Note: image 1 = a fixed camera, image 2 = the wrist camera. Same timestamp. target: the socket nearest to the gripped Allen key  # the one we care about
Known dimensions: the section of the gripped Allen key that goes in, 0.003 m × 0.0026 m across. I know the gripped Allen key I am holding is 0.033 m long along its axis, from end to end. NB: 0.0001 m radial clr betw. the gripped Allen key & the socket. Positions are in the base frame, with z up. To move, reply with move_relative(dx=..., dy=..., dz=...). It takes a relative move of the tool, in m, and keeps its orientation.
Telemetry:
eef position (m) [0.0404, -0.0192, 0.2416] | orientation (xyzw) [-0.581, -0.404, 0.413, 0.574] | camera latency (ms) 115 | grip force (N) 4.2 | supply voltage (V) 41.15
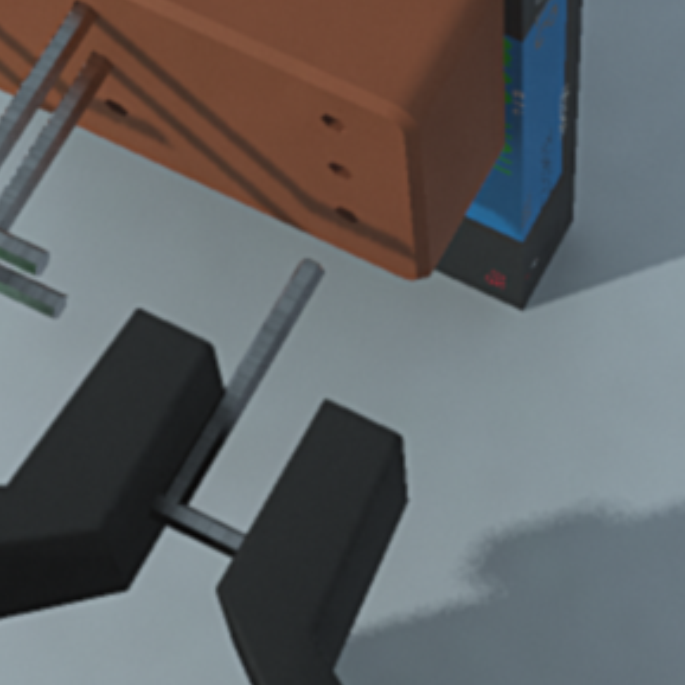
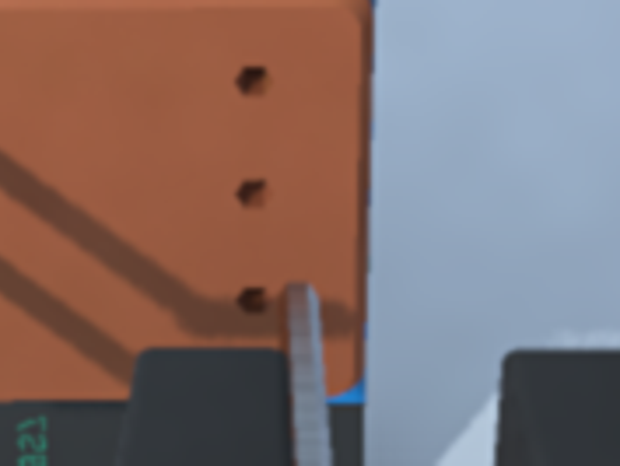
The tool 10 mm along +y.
move_relative(dx=0.0000, dy=0.0100, dz=0.0000)
